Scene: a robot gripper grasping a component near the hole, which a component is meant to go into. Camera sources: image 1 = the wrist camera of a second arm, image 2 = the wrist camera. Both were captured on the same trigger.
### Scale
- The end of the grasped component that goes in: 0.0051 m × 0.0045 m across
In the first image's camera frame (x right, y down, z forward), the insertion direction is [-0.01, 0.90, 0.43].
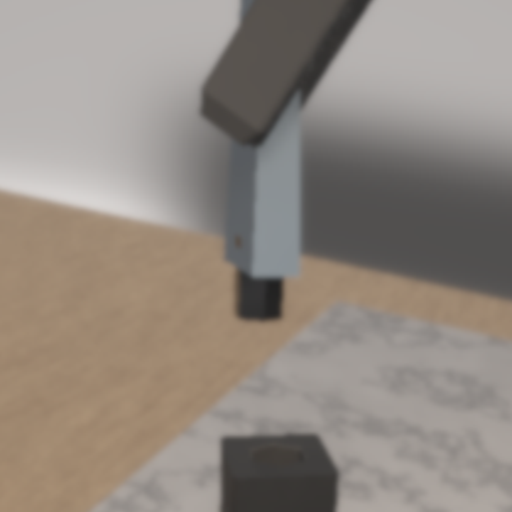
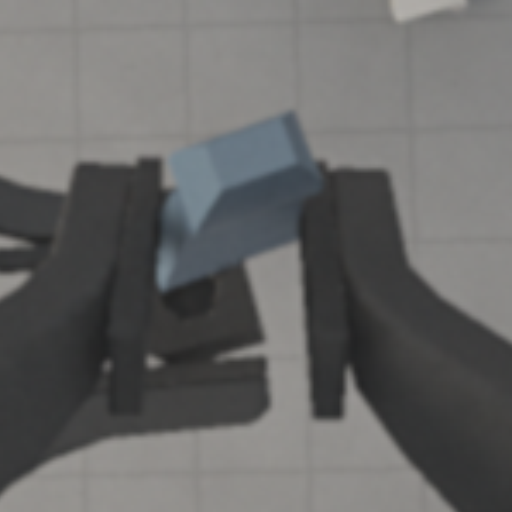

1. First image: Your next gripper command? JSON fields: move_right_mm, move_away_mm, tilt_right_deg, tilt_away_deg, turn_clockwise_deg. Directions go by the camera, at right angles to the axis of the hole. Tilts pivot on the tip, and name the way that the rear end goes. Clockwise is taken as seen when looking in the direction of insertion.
{"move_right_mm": 2.3, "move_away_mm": -4.2, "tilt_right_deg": -1, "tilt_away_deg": -6, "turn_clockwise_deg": 5}
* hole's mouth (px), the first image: (277, 454)
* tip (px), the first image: (257, 317)
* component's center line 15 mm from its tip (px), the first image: (263, 159)
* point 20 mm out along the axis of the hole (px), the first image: (283, 254)
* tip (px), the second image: (220, 247)
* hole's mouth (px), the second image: (189, 291)
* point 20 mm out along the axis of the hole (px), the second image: (170, 269)
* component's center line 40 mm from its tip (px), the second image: (244, 176)
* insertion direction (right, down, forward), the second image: [0.06, 0.20, 0.98]
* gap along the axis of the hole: 12.8 mm
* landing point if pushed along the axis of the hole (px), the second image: (229, 263)
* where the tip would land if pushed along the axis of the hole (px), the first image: (255, 439)
